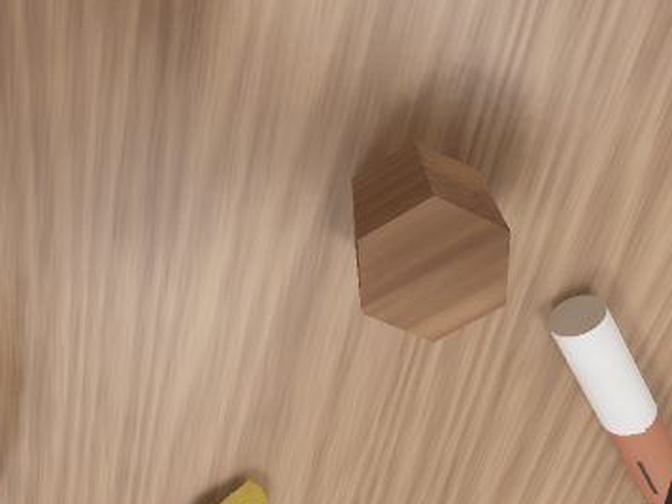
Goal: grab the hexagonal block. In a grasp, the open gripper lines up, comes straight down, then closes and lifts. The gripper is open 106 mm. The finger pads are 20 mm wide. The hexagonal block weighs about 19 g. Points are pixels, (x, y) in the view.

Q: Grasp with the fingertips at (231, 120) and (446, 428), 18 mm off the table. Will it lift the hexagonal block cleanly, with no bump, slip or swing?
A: No.
